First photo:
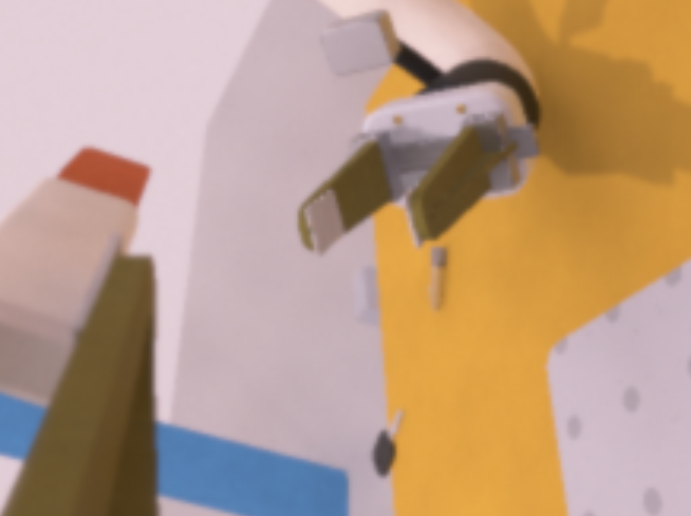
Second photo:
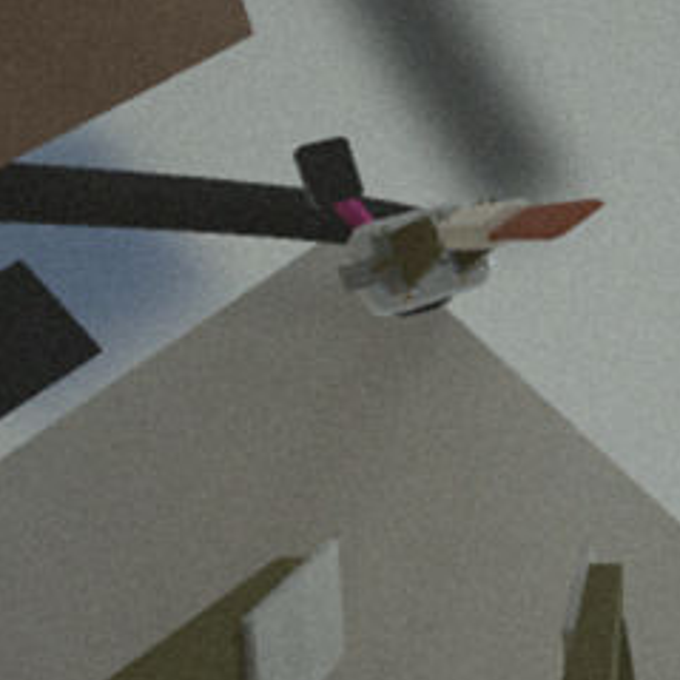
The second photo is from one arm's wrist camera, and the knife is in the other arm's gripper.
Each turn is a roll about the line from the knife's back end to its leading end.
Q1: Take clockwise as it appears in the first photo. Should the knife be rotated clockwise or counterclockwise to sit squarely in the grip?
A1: counterclockwise

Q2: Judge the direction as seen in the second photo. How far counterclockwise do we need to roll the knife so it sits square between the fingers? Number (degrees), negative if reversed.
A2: -18
